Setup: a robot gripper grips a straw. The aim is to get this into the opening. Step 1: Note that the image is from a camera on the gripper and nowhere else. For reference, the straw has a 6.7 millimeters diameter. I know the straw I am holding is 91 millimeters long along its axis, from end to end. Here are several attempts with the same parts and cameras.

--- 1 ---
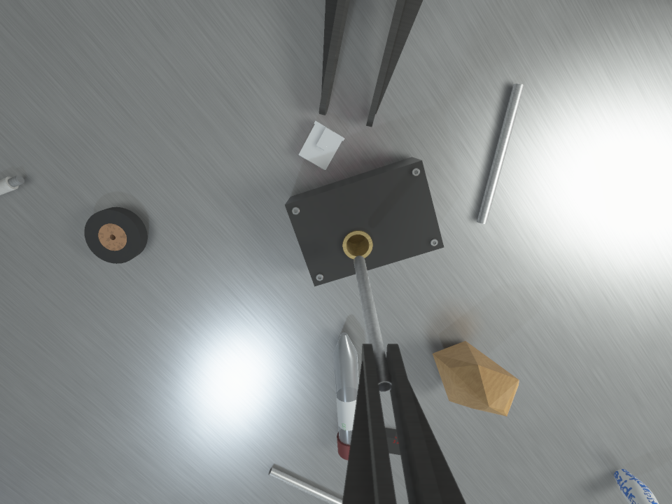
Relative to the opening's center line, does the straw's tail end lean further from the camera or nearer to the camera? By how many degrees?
further, 16°

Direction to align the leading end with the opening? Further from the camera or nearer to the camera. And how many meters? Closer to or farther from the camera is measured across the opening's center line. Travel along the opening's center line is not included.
nearer, 0.0041 m

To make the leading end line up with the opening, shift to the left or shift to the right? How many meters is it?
right, 0.0008 m

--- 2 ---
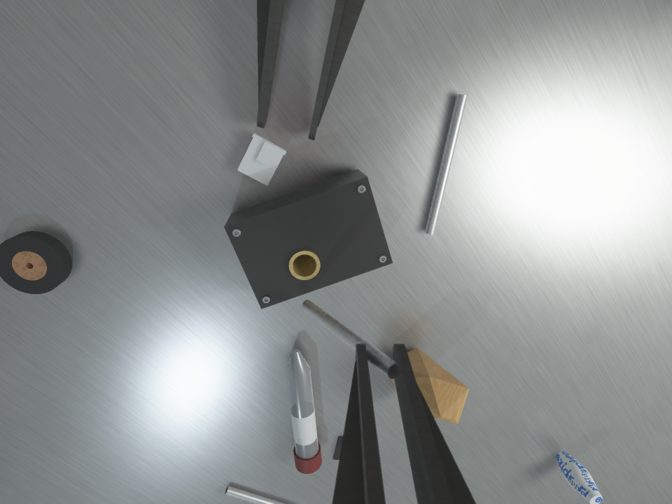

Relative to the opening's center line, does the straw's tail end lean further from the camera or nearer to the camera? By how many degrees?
nearer, 7°

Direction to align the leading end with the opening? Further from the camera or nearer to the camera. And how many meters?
nearer, 0.0216 m

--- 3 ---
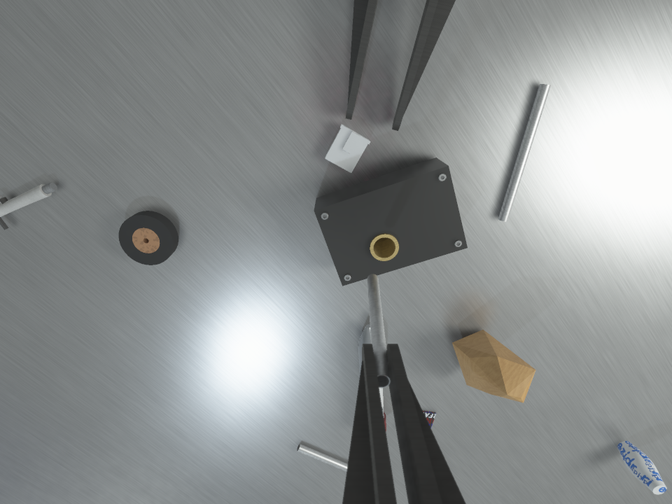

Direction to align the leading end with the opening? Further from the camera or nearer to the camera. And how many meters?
nearer, 0.0075 m

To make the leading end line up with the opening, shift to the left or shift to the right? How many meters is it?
right, 0.0120 m

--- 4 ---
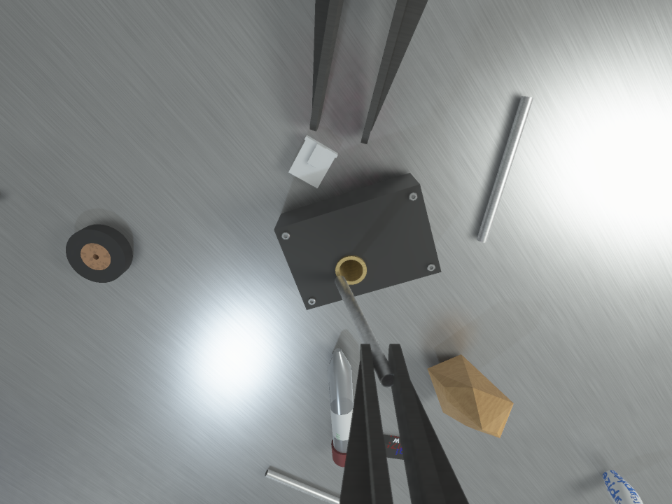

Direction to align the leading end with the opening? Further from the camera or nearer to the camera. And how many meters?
nearer, 0.0051 m

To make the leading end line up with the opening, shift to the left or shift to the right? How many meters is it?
right, 0.0071 m

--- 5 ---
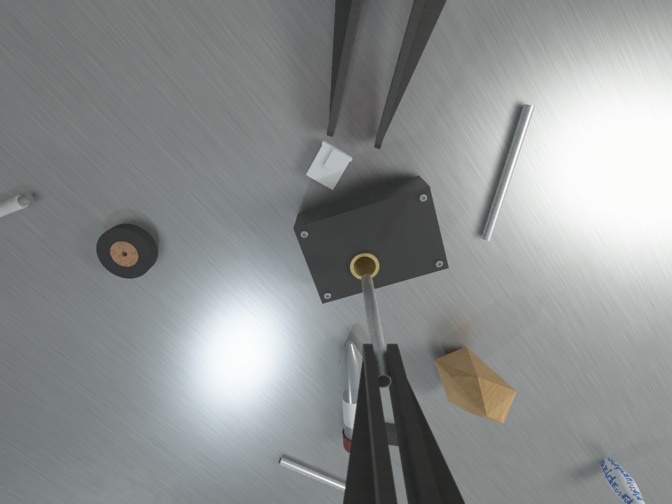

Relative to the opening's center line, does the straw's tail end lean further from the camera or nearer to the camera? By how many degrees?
0°

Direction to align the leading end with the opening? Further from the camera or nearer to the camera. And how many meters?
0.0000 m

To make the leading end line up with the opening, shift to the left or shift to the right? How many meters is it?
0.0000 m

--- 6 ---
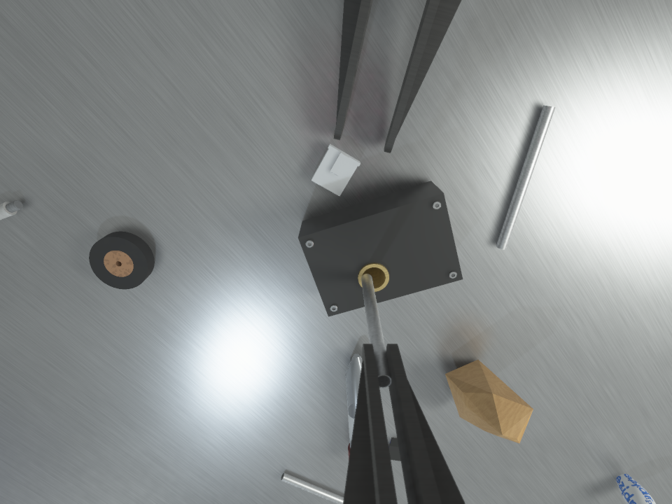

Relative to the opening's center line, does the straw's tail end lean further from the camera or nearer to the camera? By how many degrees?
0°

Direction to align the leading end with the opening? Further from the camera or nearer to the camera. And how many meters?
further, 0.0009 m

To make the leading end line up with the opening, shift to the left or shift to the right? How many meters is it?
right, 0.0043 m

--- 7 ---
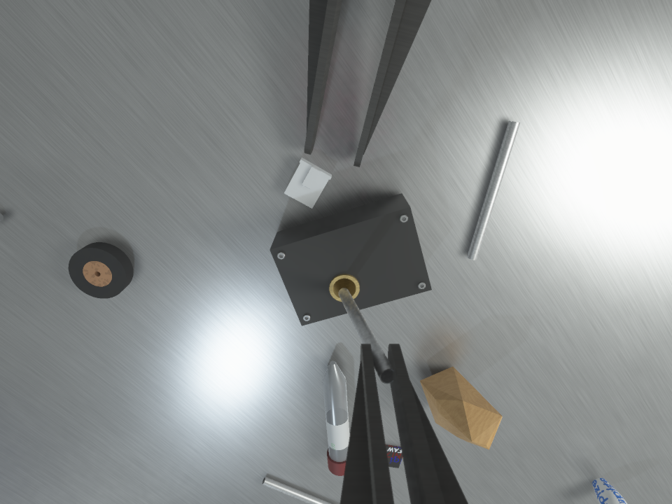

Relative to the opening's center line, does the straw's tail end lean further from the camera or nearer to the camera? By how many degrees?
nearer, 7°

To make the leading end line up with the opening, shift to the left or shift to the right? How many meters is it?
right, 0.0006 m

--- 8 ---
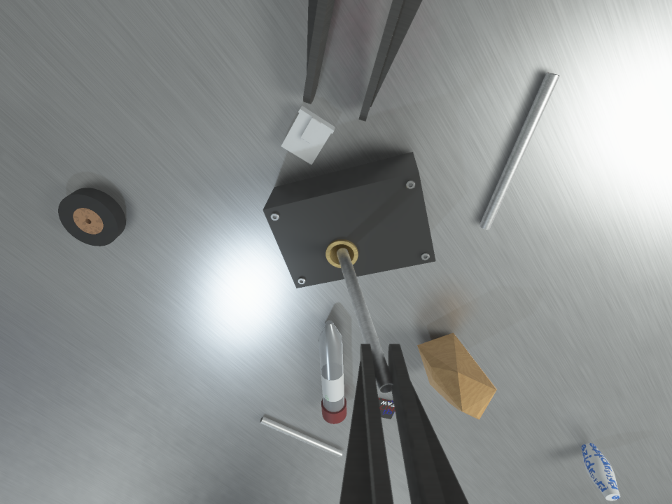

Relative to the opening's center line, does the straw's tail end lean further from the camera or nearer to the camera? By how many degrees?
further, 4°

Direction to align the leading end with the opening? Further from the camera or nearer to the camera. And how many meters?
further, 0.0022 m

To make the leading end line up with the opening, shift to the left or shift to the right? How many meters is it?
left, 0.0001 m
